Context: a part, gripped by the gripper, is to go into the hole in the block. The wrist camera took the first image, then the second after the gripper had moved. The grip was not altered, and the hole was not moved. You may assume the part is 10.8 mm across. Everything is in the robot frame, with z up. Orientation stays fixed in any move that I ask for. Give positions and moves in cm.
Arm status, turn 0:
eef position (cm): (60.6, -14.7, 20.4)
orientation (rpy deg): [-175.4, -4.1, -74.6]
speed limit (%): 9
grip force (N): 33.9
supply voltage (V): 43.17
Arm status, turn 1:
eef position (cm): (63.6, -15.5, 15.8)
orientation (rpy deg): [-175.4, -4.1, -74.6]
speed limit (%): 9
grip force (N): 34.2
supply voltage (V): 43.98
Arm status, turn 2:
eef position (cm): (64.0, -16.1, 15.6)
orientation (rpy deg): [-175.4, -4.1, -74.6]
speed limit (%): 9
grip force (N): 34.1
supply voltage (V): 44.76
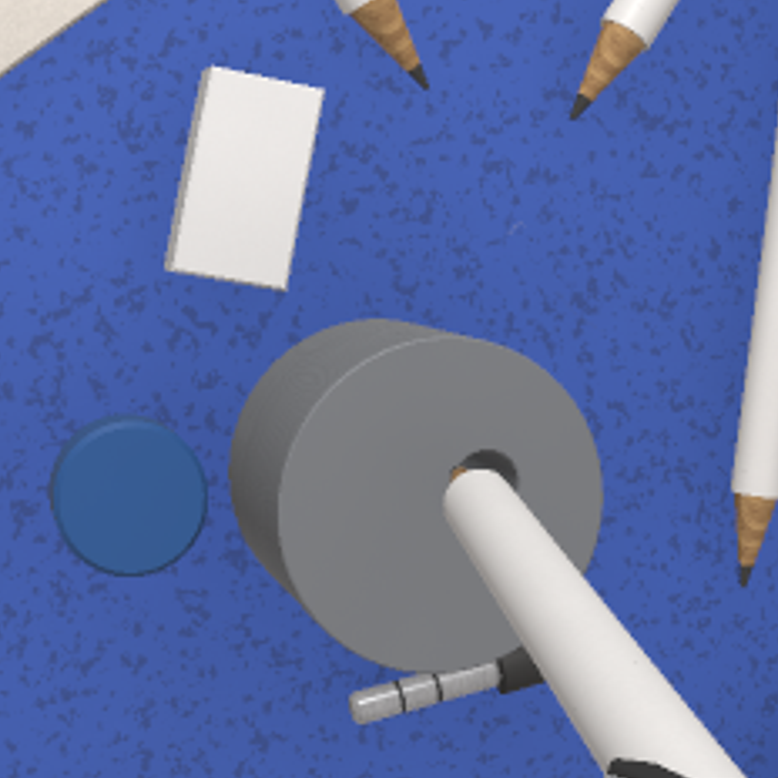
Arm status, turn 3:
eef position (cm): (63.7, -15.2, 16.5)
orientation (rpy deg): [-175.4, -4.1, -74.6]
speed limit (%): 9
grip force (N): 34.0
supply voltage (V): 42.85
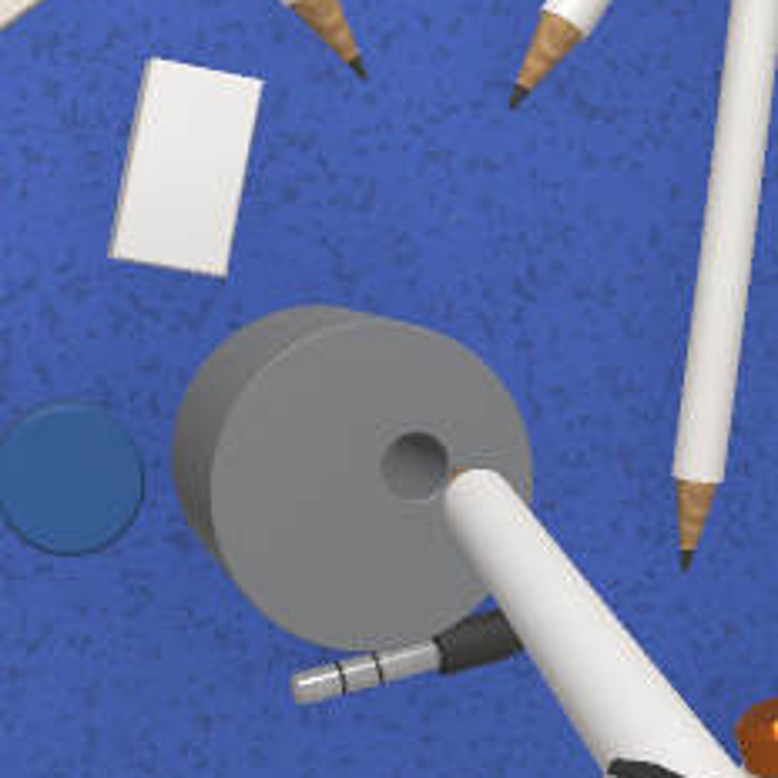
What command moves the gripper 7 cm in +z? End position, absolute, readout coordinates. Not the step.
(63.7, -15.2, 23.5)
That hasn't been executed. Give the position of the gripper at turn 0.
(60.6, -14.7, 20.4)
